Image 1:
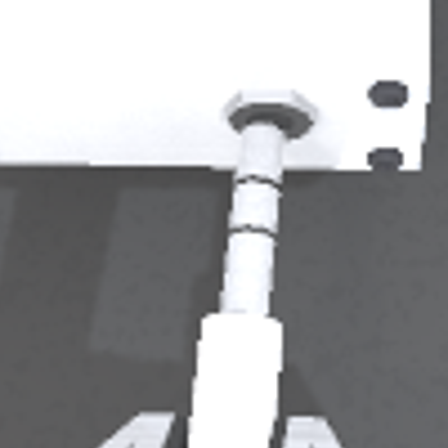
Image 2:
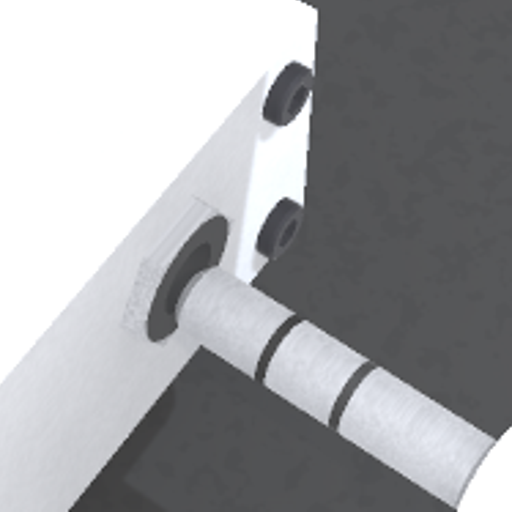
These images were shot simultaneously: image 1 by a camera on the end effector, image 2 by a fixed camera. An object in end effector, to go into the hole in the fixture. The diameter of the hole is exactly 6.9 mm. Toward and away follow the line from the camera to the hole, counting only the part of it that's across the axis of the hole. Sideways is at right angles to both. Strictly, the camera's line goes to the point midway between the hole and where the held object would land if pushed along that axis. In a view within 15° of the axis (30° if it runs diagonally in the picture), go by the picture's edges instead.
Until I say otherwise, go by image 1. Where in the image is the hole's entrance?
[270, 122]
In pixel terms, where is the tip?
[263, 129]
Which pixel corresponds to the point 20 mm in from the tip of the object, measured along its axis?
[250, 257]
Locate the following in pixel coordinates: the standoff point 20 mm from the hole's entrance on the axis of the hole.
[264, 250]
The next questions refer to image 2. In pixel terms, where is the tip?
[191, 293]
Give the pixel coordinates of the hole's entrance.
[187, 278]
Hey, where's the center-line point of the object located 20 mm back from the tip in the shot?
[385, 416]
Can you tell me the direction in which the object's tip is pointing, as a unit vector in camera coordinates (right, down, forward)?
[-0.82, -0.45, 0.35]
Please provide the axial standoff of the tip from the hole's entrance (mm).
1.1 mm
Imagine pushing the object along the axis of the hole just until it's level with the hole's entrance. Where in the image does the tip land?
[180, 286]
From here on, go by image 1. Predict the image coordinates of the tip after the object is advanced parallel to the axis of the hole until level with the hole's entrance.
[263, 122]
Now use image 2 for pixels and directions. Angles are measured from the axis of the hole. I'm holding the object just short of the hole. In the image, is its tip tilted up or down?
Up
